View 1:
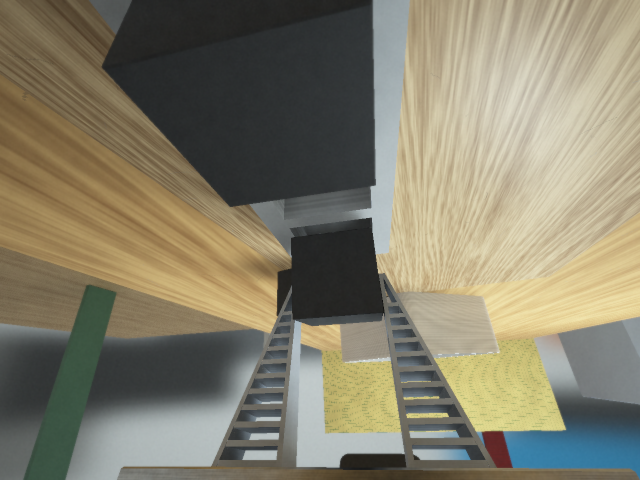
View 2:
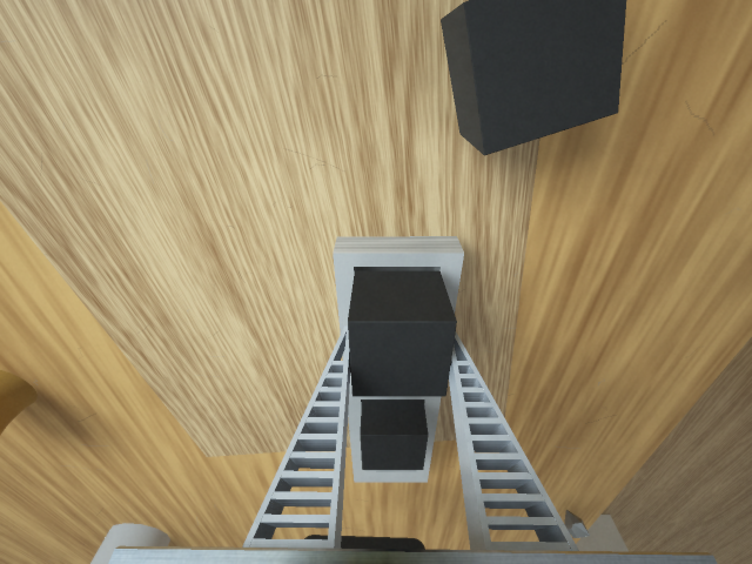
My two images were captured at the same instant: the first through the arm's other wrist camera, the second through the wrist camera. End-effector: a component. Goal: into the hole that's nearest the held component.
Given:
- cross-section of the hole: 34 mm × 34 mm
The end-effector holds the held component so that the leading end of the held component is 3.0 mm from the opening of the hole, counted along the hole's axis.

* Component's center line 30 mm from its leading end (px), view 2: (400, 356)
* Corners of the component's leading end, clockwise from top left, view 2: (354, 270), (440, 270), (433, 336), (357, 336)
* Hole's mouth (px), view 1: (335, 240)
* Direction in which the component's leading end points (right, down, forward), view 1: [-0.05, -0.93, 0.37]
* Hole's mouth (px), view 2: (396, 301)
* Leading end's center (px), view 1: (336, 246)
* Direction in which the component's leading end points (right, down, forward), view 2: [0.01, -0.50, 0.86]
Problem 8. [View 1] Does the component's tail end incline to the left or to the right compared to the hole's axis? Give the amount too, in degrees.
0 degrees
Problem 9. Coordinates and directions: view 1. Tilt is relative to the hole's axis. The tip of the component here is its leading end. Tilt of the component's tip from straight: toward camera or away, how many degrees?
Toward, 3°
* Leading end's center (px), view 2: (396, 305)
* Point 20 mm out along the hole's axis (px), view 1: (338, 282)
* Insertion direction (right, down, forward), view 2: [0.01, -0.56, 0.83]
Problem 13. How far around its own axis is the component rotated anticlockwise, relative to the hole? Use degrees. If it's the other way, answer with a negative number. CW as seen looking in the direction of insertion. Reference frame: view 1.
0
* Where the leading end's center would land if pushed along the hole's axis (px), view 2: (396, 301)
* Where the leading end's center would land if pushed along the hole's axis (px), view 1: (335, 240)
